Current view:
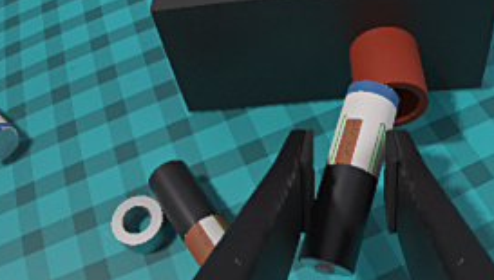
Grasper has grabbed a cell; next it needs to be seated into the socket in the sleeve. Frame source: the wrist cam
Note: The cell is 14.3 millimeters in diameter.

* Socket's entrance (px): (392, 106)
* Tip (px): (373, 94)
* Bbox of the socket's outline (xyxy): [364, 87, 420, 123]
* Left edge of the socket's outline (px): (364, 110)
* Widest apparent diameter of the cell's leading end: 52 px
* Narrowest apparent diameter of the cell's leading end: 25 px
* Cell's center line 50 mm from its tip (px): (325, 267)
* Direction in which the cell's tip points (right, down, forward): [0.25, -0.87, 0.42]
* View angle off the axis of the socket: 52°
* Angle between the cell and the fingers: 47°
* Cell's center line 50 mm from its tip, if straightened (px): (396, 262)
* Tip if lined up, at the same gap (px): (394, 116)
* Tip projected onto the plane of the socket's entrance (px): (372, 83)

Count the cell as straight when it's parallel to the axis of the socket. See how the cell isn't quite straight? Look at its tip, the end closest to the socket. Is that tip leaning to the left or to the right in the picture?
Right

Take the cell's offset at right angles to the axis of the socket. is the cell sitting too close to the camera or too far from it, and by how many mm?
too close to the camera, 11.6 mm

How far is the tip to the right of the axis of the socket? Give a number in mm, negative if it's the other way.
-4.8

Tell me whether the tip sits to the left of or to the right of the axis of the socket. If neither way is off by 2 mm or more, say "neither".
Left

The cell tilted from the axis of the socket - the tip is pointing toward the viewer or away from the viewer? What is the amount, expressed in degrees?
Toward, 7°

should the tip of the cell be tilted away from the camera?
yes
